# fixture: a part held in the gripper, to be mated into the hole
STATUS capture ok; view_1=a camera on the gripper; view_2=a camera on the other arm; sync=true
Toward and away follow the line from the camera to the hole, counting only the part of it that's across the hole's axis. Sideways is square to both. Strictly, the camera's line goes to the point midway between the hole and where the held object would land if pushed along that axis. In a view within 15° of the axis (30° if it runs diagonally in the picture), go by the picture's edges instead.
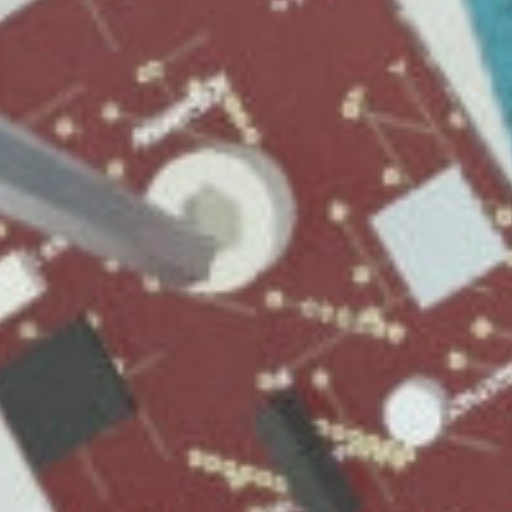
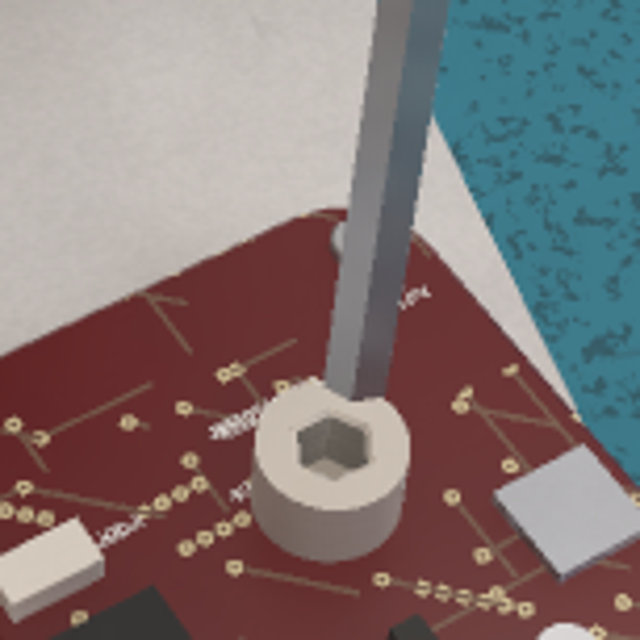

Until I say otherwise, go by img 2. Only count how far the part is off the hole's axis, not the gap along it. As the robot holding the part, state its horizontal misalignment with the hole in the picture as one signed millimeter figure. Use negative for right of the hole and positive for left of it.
-1.0 mm

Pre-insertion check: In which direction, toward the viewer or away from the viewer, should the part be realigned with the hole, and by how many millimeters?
Away from the viewer, 1.2 mm

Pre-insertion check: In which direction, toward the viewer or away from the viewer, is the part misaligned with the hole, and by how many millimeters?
Toward the viewer, 1.2 mm

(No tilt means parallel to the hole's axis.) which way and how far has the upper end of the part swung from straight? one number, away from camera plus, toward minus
+15°

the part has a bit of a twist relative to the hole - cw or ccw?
cw

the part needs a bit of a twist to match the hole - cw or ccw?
ccw
